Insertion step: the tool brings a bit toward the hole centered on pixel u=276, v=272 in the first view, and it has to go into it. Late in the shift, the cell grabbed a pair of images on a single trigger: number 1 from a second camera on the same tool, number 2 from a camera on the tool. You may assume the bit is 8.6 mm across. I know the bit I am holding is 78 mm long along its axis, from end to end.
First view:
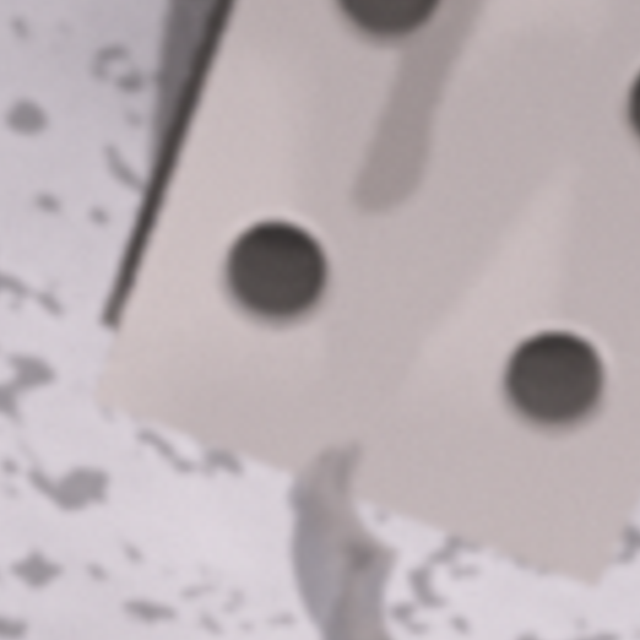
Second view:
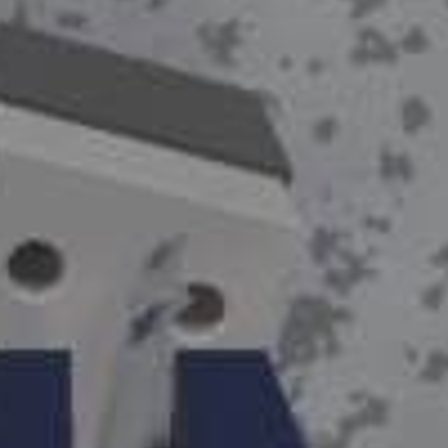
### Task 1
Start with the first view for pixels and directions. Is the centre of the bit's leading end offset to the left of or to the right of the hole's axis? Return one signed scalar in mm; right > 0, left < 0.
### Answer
6.4
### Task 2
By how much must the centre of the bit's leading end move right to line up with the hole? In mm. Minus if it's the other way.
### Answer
-6.4
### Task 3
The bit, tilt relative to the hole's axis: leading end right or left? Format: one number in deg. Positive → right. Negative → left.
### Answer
-8.1
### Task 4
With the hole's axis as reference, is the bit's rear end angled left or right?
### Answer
right
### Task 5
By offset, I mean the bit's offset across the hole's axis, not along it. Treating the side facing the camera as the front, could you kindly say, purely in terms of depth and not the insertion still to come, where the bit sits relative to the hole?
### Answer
Behind it
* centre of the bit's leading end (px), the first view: (324, 476)
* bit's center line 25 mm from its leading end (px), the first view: (357, 609)
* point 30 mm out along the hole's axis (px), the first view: (254, 400)
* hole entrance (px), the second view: (197, 312)
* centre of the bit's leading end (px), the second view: (168, 254)
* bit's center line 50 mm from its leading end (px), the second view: (138, 422)
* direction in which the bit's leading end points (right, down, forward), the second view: [0.15, -0.50, 0.85]
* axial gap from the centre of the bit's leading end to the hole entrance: 10.6 mm
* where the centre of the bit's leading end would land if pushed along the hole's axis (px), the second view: (163, 228)
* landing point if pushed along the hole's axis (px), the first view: (329, 429)
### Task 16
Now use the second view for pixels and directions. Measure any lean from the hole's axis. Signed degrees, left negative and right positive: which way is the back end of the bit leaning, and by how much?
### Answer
-7.8°
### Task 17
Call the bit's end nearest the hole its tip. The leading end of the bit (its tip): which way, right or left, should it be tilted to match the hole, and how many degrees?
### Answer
Left, 7.8°
